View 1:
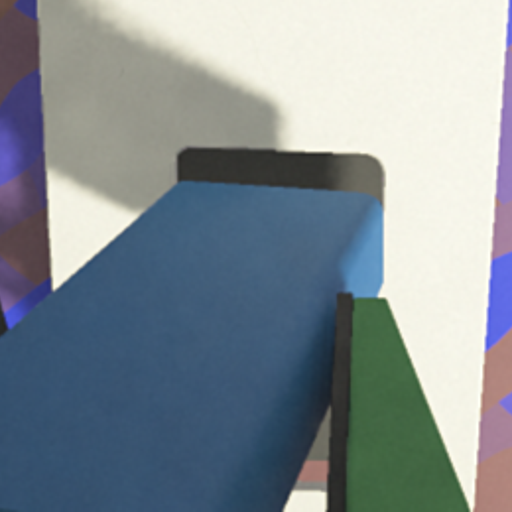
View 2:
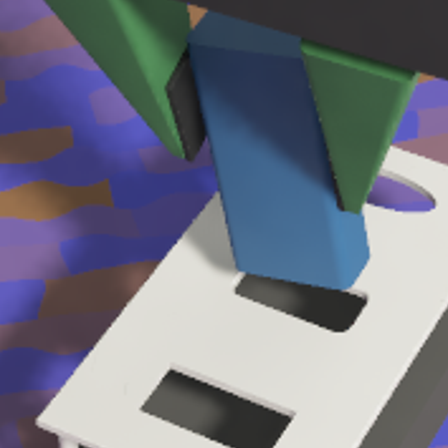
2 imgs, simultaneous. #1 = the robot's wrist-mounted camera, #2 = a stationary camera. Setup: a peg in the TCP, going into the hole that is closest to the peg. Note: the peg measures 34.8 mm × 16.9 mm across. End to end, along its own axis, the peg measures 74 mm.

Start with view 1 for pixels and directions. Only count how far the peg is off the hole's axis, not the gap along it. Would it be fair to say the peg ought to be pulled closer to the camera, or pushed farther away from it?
pulled

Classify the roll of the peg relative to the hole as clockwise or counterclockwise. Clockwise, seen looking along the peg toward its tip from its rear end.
counterclockwise

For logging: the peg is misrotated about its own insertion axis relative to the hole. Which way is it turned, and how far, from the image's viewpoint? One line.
counterclockwise 2.6 degrees

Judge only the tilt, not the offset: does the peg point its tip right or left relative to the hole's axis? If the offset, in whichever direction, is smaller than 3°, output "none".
right

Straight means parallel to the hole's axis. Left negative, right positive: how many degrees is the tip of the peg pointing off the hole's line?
11.0°
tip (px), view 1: (274, 238)
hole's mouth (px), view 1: (277, 199)
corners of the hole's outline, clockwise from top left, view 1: (173, 147), (383, 155), (379, 249), (174, 242)
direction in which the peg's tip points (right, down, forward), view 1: [0.20, -0.22, 0.96]
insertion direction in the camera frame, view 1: [0.00, -0.24, 0.97]
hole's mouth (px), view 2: (299, 291)
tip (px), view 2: (302, 261)
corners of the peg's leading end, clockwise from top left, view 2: (257, 231), (374, 251), (349, 292), (231, 270)
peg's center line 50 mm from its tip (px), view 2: (273, 110)
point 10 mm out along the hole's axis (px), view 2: (300, 266)
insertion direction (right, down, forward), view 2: [0.00, 0.74, 0.67]
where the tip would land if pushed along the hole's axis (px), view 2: (301, 295)
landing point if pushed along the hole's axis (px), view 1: (283, 204)

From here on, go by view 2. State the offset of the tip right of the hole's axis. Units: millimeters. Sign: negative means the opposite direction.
0
